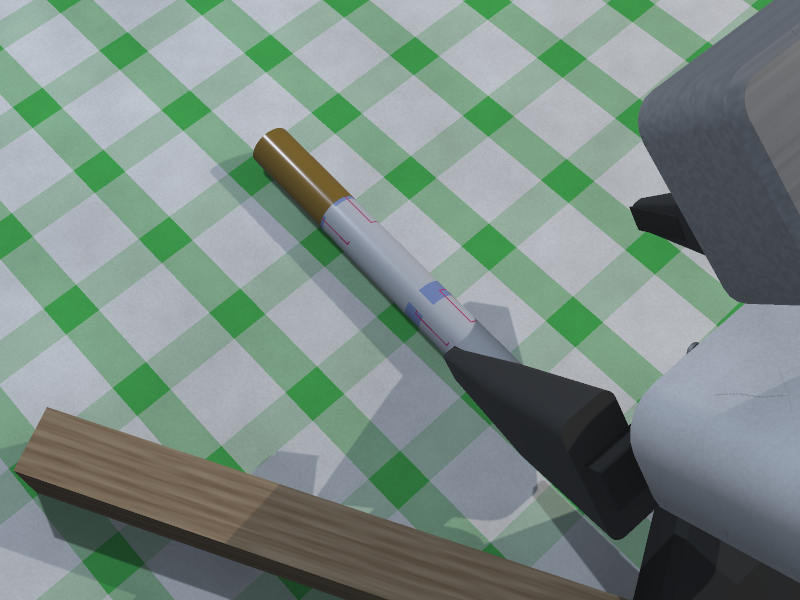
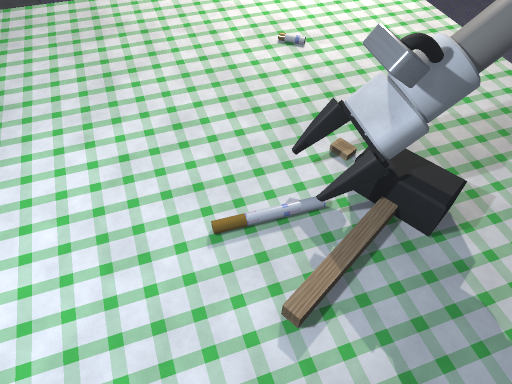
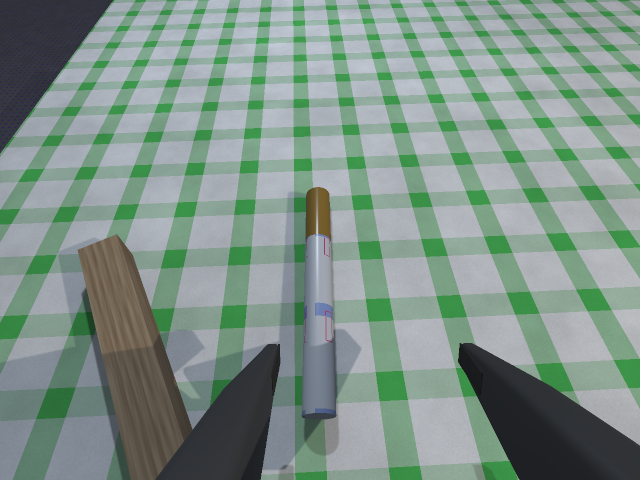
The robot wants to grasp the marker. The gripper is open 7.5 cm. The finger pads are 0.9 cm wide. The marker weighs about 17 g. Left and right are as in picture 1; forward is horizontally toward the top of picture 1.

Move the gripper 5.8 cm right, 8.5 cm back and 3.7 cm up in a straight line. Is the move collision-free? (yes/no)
yes
